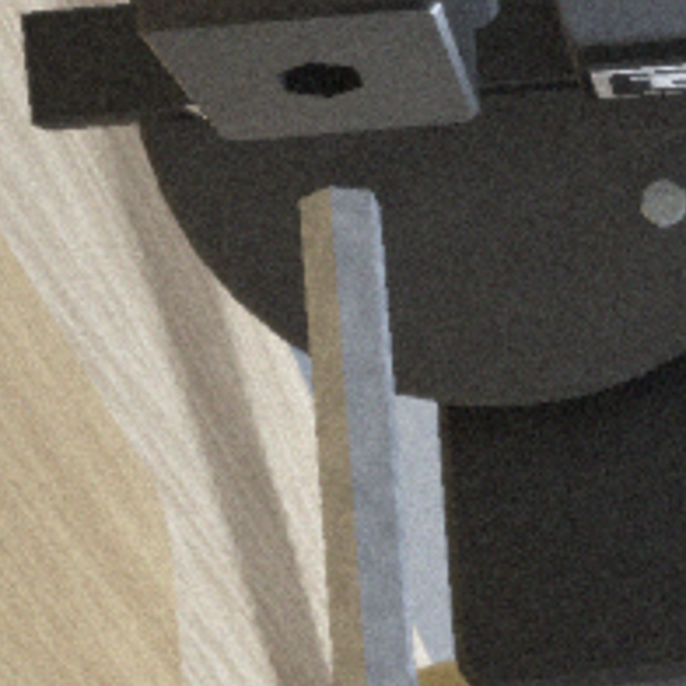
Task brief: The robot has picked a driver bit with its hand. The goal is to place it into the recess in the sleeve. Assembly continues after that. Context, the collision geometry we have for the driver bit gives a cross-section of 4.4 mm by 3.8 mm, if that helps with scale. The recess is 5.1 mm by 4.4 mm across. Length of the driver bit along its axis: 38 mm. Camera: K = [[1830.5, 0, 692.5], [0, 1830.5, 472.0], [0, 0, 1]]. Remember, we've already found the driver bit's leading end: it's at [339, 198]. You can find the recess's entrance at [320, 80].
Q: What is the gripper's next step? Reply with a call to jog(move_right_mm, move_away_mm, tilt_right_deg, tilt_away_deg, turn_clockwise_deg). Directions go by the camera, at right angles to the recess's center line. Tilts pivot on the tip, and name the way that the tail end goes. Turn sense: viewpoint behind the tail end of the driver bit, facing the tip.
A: jog(-0.7, 0.8, -2, 3, 1)

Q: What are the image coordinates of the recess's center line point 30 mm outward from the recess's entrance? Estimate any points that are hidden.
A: [343, 623]

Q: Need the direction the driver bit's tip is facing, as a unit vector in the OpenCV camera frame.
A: [-0.12, -0.97, 0.23]

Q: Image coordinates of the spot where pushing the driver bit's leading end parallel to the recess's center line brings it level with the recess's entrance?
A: [333, 74]
